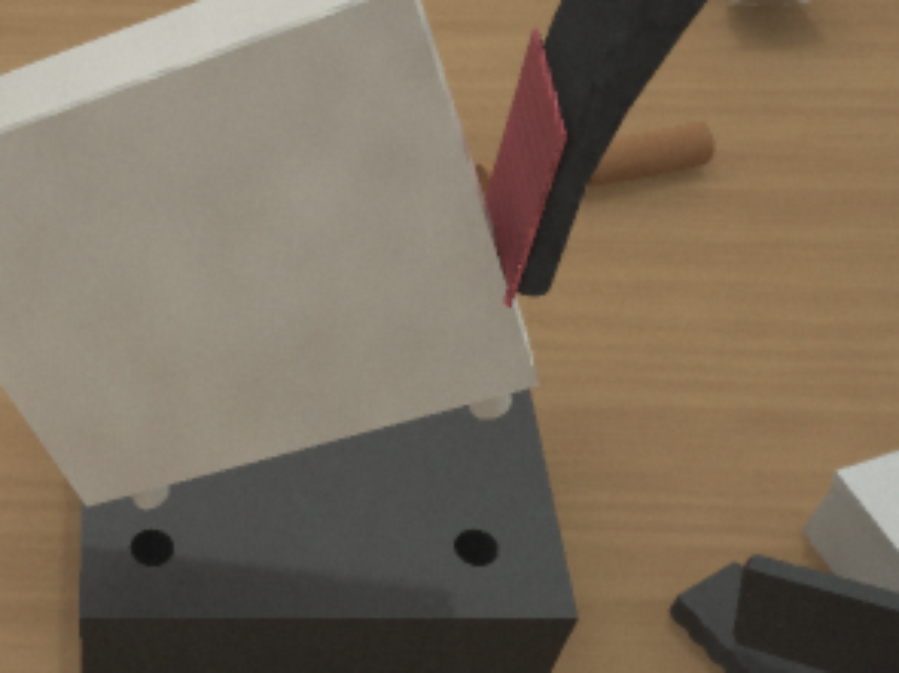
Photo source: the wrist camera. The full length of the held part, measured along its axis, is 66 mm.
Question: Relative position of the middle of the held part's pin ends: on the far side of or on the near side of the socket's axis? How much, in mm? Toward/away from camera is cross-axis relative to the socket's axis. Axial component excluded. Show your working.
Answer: Bottom at (316, 453), socket at (314, 547)
Gap along the axis ≈ 21.8 mm
Pushed straight in, it lands at (299, 542)
Its miss has a component of 1.9 px to the far side
Scale that way ≈ 5.81 px/mm
Offset = 1.9 / 5.81 = 0.3 mm
Answer: 0.3 mm to the far side
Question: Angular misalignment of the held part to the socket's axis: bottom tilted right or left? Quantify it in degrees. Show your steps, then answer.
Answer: Bottom at (316, 453)
50 mm back along its center line: (174, 171)
If it were straight, that would be at (370, 172)
The difference has a component of 194.2 px left
At about 9.33 px/mm, that's 194.2 / 9.33 = 20.8 mm
Its back end leans asin(20.8 / 50) = 25° that way, so its bottom points right
Answer: 25 deg right
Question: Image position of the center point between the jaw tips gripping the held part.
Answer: (191, 254)
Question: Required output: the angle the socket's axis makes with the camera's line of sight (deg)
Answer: 33
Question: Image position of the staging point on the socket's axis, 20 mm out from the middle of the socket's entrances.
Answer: (331, 466)
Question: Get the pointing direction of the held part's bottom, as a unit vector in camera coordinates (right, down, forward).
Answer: [0.40, 0.61, 0.68]
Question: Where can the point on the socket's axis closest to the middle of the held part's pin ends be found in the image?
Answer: (333, 458)
